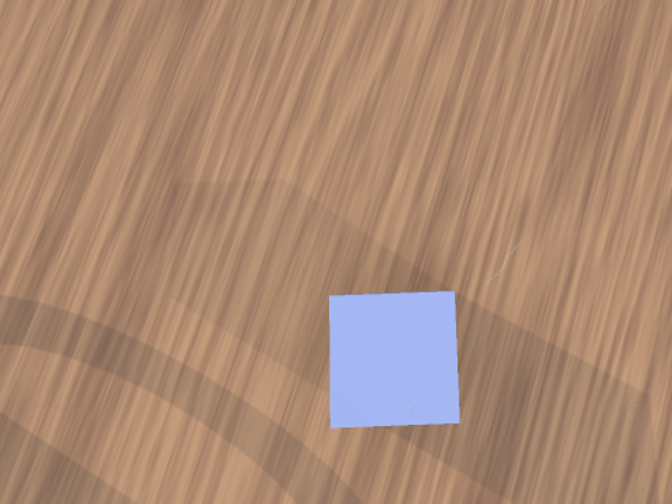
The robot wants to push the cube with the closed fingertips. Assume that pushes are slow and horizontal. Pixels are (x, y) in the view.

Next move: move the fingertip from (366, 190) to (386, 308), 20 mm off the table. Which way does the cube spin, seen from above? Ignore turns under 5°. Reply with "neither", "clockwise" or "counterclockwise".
neither
